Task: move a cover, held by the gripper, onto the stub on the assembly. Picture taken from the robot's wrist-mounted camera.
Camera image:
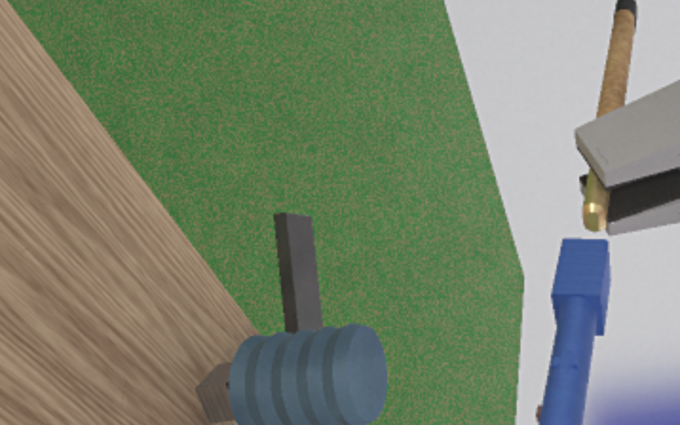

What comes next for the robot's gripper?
It's lined up and straight, so slide it straight on.

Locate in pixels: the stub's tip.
(593, 222)

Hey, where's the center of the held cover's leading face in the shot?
(587, 259)

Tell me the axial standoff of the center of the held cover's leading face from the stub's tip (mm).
10.8 mm

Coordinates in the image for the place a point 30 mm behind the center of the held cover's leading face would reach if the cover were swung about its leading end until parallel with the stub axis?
(567, 385)

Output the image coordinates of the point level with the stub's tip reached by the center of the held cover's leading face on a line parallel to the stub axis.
(593, 222)
